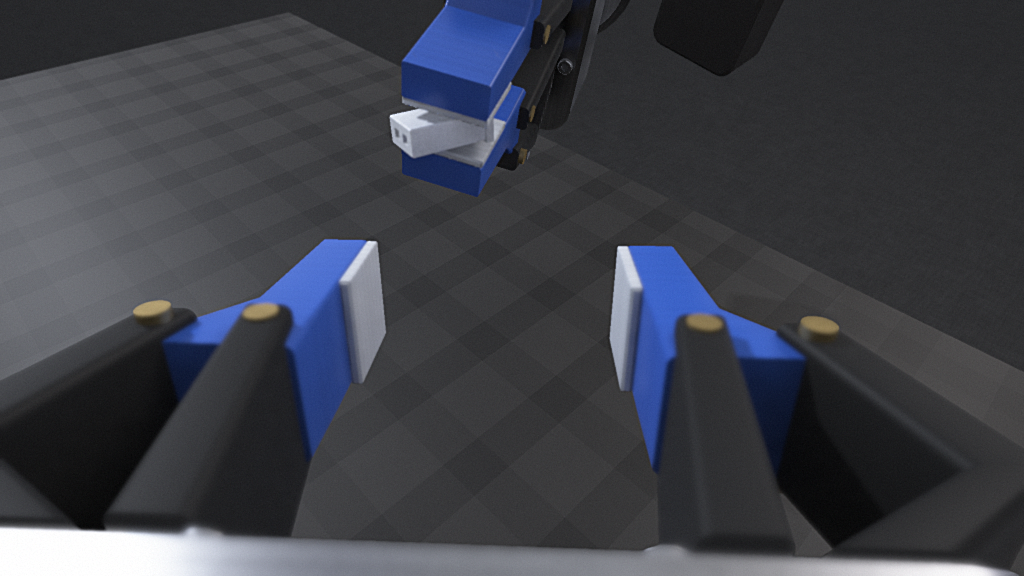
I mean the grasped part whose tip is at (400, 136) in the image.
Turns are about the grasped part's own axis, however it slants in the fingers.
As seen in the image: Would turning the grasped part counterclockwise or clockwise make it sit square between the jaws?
clockwise
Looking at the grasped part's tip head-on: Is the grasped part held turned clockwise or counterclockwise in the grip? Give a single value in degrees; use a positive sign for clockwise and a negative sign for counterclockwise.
-16
